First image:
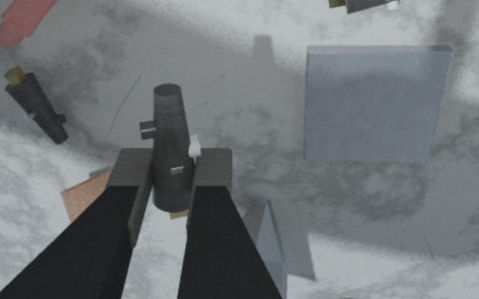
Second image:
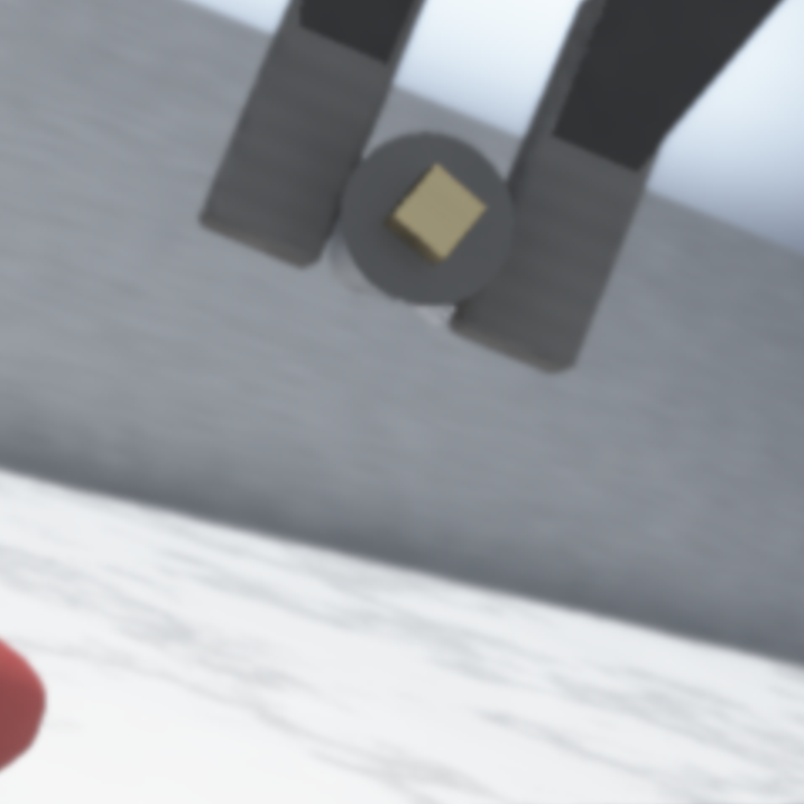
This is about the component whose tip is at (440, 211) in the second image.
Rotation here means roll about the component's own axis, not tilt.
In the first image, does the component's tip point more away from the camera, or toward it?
away
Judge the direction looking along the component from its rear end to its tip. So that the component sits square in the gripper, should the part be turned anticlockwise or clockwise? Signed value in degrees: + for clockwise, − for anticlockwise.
17
